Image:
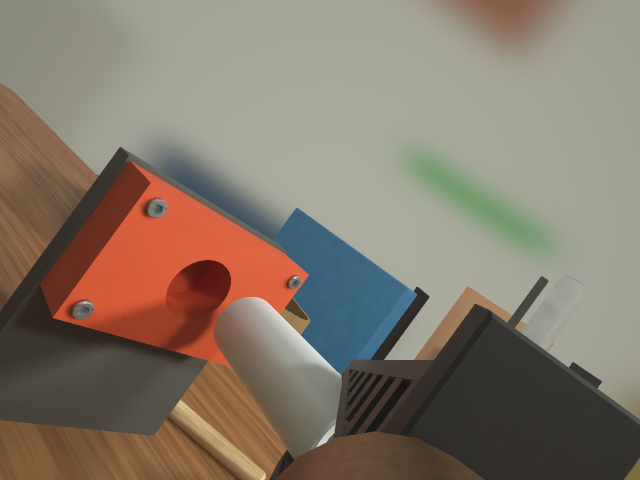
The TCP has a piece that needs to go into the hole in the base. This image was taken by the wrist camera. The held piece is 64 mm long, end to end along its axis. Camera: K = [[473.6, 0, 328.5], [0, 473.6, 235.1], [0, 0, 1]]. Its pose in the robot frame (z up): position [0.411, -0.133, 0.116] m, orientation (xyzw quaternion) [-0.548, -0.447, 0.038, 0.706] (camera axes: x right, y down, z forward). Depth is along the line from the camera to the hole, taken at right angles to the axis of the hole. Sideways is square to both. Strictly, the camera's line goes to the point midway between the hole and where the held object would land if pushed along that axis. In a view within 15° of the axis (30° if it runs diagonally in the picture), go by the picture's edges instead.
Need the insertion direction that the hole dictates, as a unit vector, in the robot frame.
[-1.00, 0.00, 0.00]

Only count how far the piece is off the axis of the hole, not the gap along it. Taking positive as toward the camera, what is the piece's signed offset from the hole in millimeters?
-13.0 mm

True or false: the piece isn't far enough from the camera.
False

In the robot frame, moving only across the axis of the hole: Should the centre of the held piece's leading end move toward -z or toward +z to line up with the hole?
+z

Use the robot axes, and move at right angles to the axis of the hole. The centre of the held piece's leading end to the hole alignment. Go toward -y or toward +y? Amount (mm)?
13.5 mm -y

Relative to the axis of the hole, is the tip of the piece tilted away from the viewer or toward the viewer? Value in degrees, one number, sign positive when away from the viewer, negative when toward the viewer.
11

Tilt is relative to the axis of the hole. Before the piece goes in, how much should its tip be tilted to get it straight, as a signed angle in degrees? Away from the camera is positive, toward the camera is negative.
-11°

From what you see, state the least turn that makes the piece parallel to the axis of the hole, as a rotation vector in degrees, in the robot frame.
[0, 3, 10]

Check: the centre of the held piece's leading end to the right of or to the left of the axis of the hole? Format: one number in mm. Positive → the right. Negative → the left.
3.8

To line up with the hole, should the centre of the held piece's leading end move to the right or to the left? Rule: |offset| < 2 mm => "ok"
left
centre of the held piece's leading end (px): [245, 326]
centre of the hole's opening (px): [199, 290]
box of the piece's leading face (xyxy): [213, 296, 274, 356]
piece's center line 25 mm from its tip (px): [276, 364]
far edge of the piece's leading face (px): [261, 346]
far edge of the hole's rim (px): [215, 309]
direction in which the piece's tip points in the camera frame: [-0.52, -0.31, 0.79]
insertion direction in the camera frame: [-0.60, -0.44, 0.67]
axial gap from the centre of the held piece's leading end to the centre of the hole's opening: 14.7 mm
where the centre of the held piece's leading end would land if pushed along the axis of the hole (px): [225, 304]
